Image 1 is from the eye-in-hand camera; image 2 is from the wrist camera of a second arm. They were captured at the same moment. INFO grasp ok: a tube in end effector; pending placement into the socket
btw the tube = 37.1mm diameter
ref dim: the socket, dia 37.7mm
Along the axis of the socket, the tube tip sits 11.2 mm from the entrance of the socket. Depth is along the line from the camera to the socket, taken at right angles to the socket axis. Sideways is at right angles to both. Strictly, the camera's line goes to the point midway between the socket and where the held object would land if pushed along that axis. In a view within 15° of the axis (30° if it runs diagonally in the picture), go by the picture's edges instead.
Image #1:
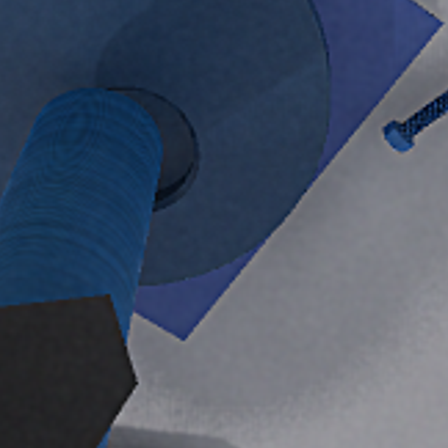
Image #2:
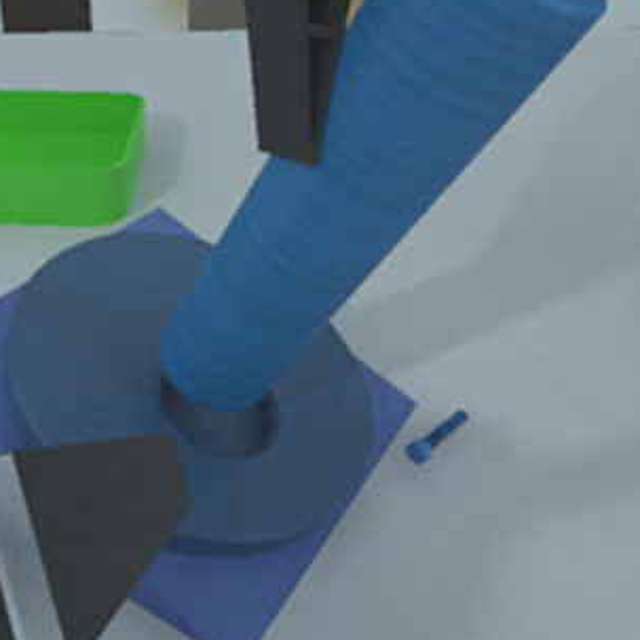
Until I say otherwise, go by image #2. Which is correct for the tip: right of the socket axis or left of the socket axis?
Left
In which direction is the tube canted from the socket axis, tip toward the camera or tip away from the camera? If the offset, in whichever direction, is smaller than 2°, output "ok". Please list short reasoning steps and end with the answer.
Tip at [214, 360]
50 mm back along its center line: [288, 260]
If it were straight, that would be at [279, 244]
The difference has a component of 8.5 px toward the camera
At about 2.17 px/mm, that's 8.5 / 2.17 = 3.9 mm
Its rear end leans asin(3.9 / 50) = 4° that way, so its tip points away from the camera
Answer: Away
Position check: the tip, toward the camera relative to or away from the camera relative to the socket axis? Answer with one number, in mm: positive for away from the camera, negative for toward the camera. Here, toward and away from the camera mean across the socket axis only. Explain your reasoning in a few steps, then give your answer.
Image #2: tip at [214, 360], socket at [220, 403]
Image #1: tip at [96, 146], socket at [128, 152]
Let g be the gap along the axis, d the offset away from image #2's camera, and s the offset to the right in image #2
s ≈ -8.7 mm
In image #2 it looks 10.5 mm out along the axis: 0.68 g + 0.74 d + 0.02 s = 10.5
In image #1 it looks 2.0 mm out along the axis: 0.48 g - 0.88 d - 0.05 s = 2.0
Solving: g = 11.1 mm, d = 4.3 mm
Answer: 4.3
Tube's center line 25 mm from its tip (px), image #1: [80, 197]
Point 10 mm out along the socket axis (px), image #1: [122, 167]
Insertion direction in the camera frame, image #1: [0.21, -0.45, 0.87]
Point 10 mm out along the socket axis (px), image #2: [232, 385]
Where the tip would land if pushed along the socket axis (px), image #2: [202, 381]
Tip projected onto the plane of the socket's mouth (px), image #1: [104, 129]
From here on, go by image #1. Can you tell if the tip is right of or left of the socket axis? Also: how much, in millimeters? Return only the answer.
9.1 mm left
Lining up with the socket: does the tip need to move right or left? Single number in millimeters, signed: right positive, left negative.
9.1
